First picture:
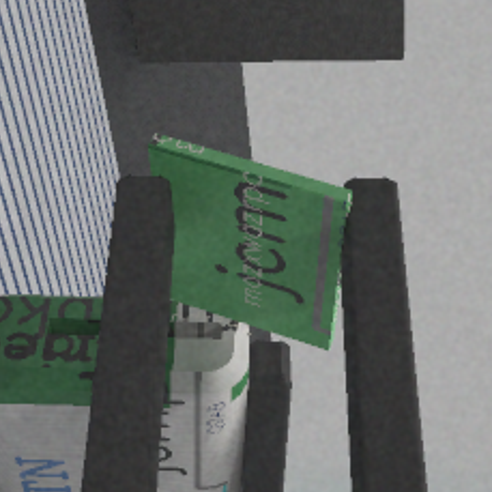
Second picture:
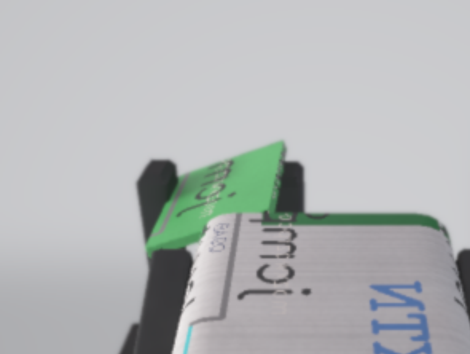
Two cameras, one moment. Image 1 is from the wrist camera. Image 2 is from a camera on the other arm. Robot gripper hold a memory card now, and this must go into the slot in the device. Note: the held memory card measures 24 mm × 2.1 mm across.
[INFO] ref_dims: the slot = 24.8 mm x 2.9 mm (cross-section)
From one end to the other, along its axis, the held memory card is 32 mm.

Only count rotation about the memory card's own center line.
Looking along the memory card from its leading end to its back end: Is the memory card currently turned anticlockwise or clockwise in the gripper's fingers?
Anticlockwise
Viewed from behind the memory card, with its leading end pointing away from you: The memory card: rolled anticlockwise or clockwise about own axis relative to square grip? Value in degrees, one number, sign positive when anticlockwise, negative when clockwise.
-20
